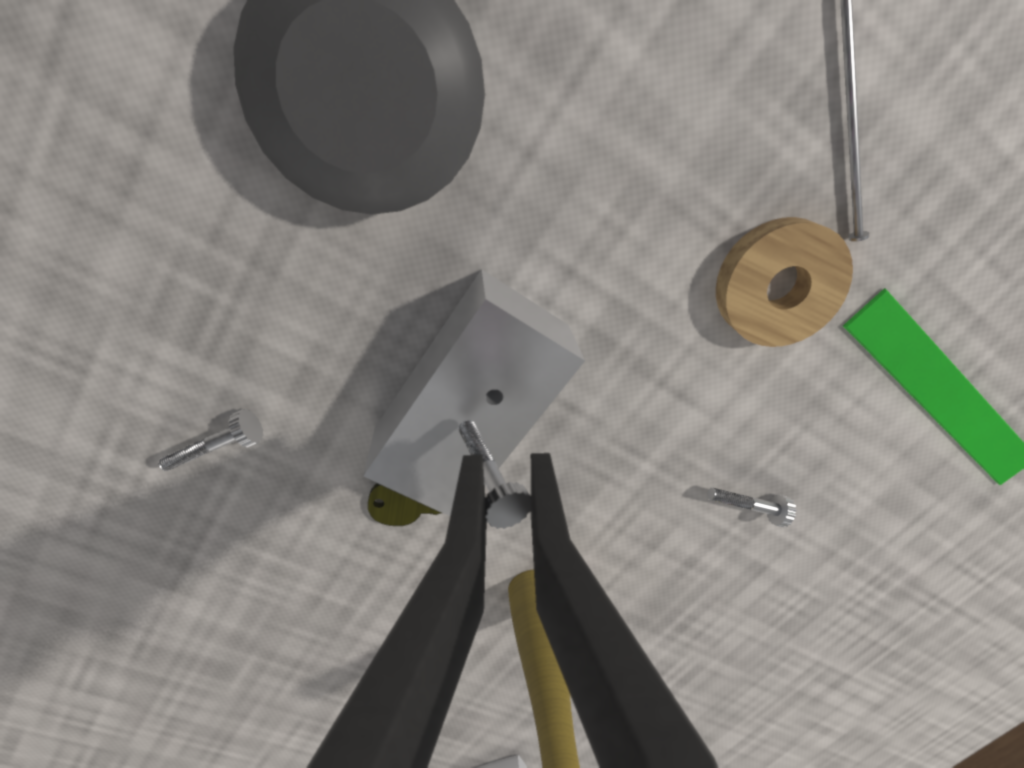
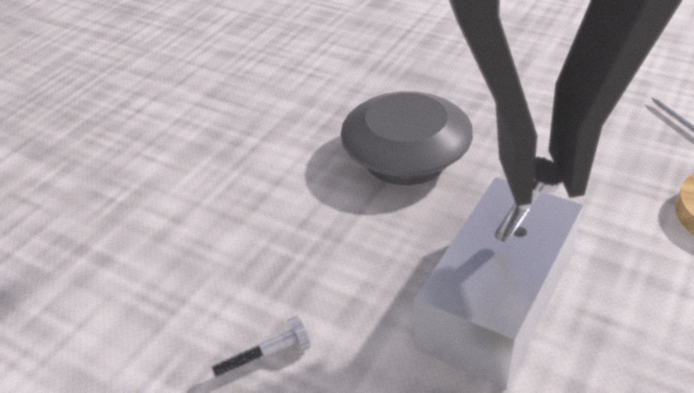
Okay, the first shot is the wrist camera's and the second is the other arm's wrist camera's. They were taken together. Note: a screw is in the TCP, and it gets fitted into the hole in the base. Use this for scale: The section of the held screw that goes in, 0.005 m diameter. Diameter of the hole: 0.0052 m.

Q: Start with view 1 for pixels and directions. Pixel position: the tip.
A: (466,426)
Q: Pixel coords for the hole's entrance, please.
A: (494,397)
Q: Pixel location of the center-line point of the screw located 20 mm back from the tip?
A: (490,473)
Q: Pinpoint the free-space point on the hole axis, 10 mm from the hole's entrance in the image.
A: (496,415)
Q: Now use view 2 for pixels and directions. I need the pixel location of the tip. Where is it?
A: (500,237)
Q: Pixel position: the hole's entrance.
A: (519,231)
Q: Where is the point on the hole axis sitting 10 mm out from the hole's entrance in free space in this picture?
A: (522,210)
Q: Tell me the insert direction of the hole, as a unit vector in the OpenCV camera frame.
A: [0.06, 0.74, 0.67]
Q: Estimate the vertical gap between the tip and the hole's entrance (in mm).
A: 4.9
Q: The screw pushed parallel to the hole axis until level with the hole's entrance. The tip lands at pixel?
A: (499,247)
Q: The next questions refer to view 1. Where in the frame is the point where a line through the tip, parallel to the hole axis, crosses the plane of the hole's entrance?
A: (466,417)
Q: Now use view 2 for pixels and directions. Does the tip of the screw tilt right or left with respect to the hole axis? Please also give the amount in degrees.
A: 18° left
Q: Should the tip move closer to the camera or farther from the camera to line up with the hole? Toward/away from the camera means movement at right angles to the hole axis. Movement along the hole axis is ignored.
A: farther
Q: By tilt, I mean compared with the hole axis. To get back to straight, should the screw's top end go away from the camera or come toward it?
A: Away
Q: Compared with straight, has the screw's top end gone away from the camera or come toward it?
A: Toward
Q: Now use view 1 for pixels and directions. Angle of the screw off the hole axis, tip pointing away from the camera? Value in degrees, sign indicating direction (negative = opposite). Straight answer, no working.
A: -8
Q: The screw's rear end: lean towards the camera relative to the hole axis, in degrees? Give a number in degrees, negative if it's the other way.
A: -8
